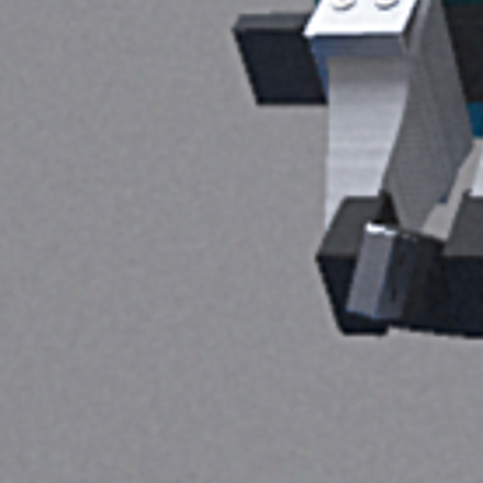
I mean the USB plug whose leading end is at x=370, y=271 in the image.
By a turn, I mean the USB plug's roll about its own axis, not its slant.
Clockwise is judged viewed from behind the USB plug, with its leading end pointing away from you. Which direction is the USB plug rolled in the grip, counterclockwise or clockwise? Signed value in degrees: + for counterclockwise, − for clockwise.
11.8
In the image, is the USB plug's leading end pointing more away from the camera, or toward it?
toward
